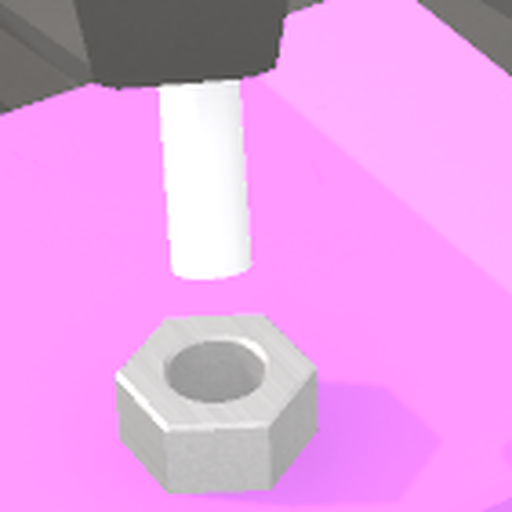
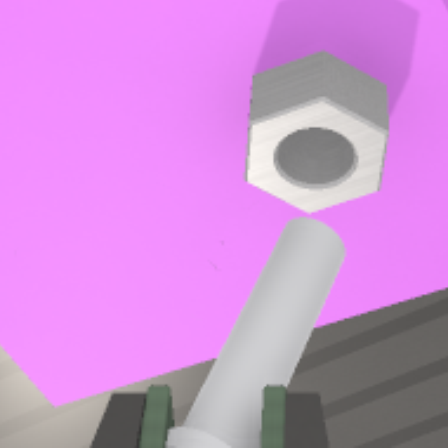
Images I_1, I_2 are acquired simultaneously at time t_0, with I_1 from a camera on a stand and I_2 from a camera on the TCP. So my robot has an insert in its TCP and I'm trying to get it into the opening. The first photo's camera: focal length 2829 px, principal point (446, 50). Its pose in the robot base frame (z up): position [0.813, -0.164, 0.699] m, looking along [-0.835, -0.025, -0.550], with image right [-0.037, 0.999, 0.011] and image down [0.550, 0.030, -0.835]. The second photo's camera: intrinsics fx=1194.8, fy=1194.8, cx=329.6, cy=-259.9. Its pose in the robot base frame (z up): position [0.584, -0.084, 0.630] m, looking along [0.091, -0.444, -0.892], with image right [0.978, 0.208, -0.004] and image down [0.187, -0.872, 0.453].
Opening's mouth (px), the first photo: (216, 368)
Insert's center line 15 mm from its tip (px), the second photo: (259, 357)
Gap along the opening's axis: 12.2 mm
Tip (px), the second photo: (314, 242)
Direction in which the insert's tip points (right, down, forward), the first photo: [0.05, 0.97, 0.22]
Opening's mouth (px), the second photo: (315, 159)
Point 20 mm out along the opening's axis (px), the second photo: (312, 304)
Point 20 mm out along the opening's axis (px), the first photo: (208, 199)
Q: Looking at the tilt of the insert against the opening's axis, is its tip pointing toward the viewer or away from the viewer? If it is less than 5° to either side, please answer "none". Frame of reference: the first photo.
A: Toward
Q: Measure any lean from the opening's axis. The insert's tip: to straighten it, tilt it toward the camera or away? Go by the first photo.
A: Away, by 21°.
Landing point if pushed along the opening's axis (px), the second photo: (315, 159)
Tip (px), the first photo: (211, 267)
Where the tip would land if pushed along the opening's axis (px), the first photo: (216, 368)
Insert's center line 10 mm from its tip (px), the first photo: (204, 163)
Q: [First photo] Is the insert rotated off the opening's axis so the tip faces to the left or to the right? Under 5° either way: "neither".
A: neither
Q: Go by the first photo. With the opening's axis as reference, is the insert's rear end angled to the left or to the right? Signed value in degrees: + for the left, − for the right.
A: 1
